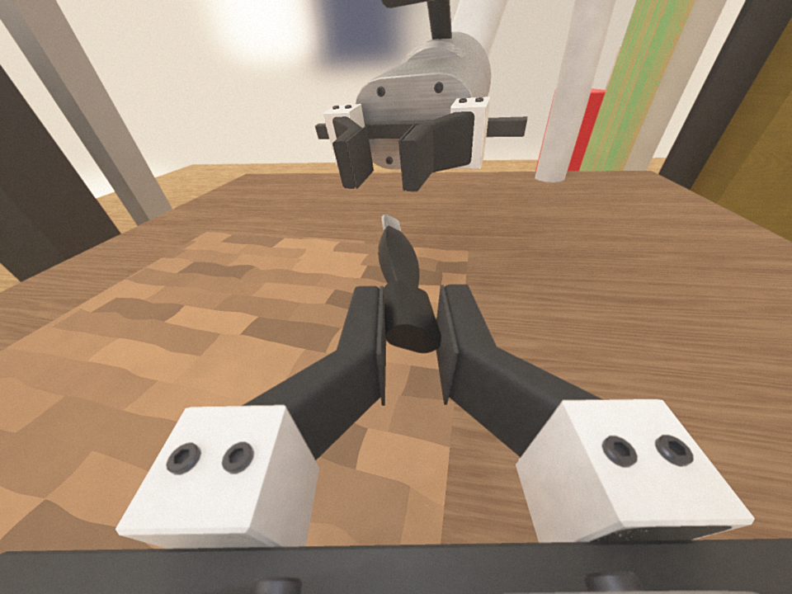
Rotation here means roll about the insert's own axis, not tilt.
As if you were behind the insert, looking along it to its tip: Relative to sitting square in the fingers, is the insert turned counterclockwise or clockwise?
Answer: clockwise

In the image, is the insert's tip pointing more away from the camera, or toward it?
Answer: away

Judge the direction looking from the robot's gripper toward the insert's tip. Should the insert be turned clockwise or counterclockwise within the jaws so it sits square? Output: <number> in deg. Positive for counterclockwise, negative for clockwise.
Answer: 31
